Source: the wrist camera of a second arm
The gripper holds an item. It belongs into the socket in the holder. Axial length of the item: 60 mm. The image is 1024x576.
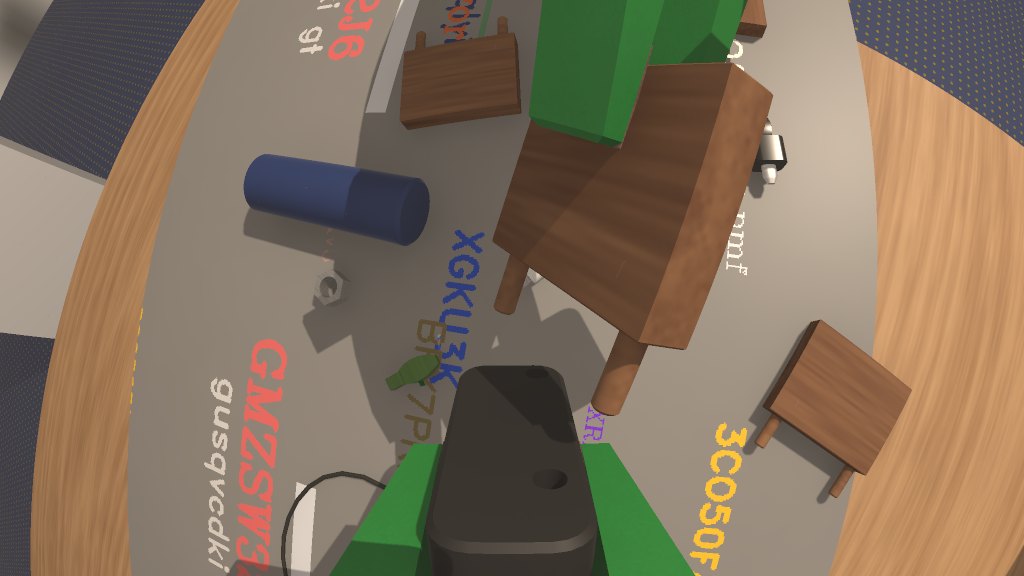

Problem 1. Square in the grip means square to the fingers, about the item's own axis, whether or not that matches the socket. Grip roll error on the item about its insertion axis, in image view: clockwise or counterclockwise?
clockwise
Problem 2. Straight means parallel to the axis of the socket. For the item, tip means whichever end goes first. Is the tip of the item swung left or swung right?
It's swung left.
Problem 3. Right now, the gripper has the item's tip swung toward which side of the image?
Left
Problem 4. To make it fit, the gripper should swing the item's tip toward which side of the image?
Right
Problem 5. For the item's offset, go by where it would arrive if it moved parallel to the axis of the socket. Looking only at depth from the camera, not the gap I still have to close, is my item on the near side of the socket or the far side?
It's on the far side.
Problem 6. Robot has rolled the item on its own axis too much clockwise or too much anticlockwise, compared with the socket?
anticlockwise
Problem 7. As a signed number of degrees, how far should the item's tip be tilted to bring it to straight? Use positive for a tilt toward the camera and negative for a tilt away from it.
-2°
